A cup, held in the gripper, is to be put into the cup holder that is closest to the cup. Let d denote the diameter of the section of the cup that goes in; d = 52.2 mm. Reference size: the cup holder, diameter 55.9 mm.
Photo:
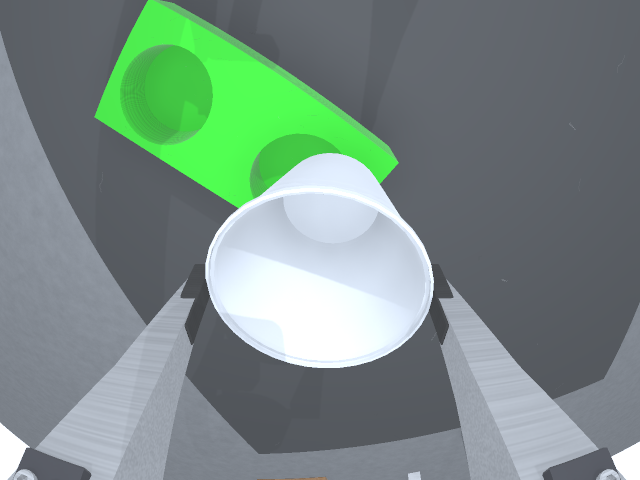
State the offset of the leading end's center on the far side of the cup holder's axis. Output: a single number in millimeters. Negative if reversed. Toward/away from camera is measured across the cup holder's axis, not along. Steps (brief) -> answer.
Leading end at [331, 201], cup holder at [300, 183]
Gap along the axis ≈ 11.1 mm
Pushed straight in, it lands at [330, 192]
Its miss has a component of 7.0 px away from the camera
Scale that way ≈ 1.69 px/mm
Offset = 7.0 / 1.69 = 4.1 mm
Final answer: 4.1
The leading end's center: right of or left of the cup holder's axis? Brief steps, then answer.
Leading end at [331, 201], cup holder at [300, 183]
Gap along the axis ≈ 11.1 mm
Pushed straight in, it lands at [330, 192]
Its miss has a component of 31.1 px right
Scale that way ≈ 1.84 px/mm
Offset = 31.1 / 1.84 = 16.9 mm
Final answer: Right
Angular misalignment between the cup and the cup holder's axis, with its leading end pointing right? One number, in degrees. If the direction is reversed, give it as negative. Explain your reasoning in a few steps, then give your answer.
Leading end at [331, 201]
50 mm back along its center line: [323, 255]
If it were straight, that would be at [332, 255]
The difference has a component of 9.8 px left
At about 2.54 px/mm, that's 9.8 / 2.54 = 3.9 mm
Its tail end leans asin(3.9 / 50) = 4° that way, so its leading end points right
Final answer: 4
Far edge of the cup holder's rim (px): [298, 228]
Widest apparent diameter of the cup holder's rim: 102 px
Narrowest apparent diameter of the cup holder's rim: 94 px
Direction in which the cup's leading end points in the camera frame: [0.10, -0.53, 0.84]
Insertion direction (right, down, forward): [0.02, -0.54, 0.84]
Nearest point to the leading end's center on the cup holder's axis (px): [298, 191]
